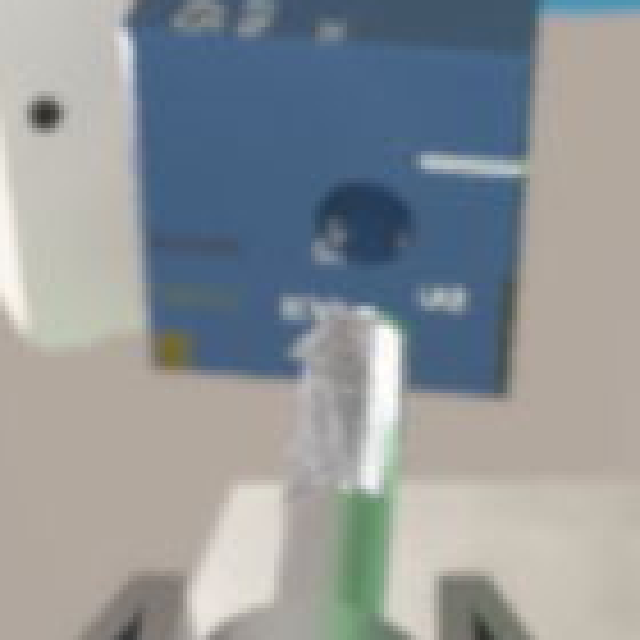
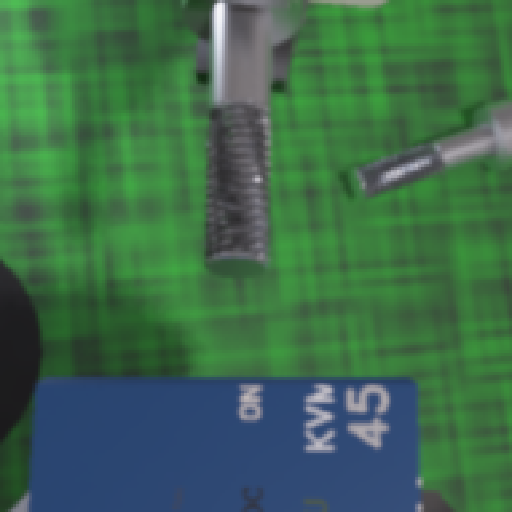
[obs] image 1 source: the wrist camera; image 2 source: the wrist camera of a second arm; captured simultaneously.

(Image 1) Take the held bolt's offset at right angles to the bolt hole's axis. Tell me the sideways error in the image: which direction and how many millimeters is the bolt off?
Right, 2.2 mm
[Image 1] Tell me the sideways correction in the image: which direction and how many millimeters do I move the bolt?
Left, 2.2 mm
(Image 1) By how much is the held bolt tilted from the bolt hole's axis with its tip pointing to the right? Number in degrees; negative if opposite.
-3
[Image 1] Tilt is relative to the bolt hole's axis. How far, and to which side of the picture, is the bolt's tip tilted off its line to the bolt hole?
3° to the left
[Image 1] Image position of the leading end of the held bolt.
(360, 346)
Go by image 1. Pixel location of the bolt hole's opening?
(365, 224)
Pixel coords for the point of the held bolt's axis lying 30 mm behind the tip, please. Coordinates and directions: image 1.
(330, 568)
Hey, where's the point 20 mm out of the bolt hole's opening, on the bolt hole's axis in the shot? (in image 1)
(339, 335)
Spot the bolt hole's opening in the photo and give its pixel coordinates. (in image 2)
(232, 408)
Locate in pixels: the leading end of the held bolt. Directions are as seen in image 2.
(236, 268)
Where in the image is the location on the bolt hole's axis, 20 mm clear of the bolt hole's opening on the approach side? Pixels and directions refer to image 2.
(234, 272)
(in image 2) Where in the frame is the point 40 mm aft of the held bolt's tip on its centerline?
(241, 30)
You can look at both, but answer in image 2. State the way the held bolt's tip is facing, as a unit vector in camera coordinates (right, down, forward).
[0.00, 0.97, -0.26]
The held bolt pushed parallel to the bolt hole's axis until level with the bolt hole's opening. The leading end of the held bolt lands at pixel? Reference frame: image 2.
(234, 410)
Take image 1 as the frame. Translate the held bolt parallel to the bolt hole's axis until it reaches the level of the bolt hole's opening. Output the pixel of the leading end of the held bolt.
(385, 226)
